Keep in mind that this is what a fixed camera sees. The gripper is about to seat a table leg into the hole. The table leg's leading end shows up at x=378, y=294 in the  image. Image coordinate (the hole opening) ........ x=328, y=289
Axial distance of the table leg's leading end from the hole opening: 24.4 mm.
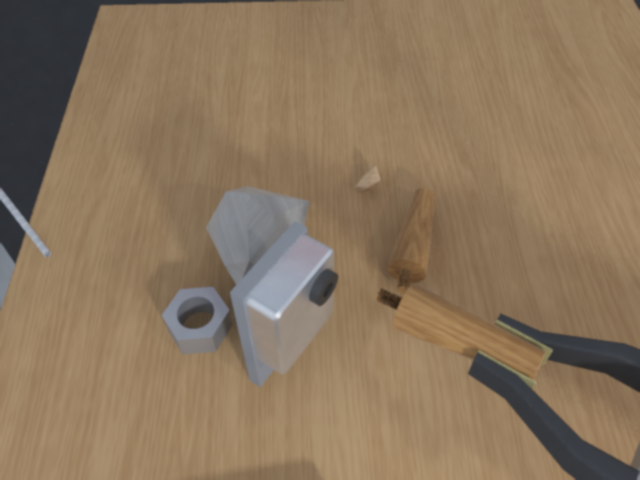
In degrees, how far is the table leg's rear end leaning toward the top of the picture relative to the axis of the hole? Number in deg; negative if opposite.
5
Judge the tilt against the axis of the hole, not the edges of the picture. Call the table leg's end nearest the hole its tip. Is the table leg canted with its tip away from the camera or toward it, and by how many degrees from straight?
Tip away from the camera, 4°
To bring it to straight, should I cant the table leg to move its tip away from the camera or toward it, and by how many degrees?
Tip toward the camera, 4°
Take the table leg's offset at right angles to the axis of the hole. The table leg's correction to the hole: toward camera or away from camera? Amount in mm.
Toward camera, 7.1 mm.
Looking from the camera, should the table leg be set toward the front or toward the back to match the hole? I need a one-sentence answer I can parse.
It should be set toward the front.
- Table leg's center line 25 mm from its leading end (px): x=419, y=313
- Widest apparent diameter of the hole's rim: 17 px
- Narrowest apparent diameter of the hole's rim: 5 px
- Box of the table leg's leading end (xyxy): [375, 287, 382, 300]
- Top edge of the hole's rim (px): x=332, y=282
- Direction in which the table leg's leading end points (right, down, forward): [-0.84, -0.36, 0.40]
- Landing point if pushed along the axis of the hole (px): x=341, y=273
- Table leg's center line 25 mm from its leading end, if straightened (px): x=418, y=316
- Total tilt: 6°
